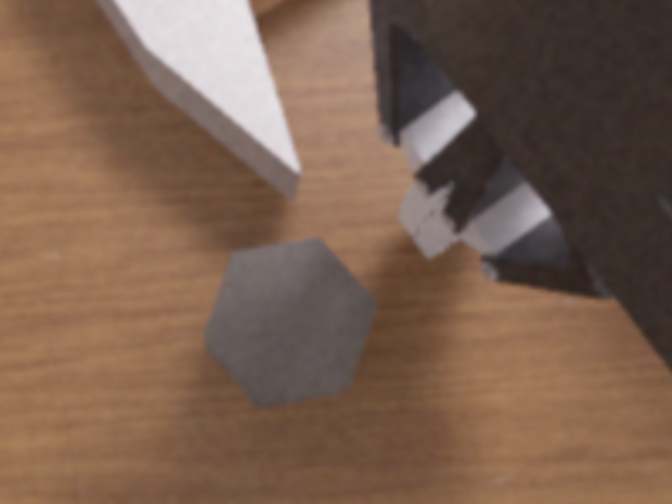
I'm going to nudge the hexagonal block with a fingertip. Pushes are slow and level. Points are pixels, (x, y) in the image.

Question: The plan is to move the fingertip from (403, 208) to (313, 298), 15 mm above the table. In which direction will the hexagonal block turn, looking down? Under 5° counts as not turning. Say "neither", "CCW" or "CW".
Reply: neither
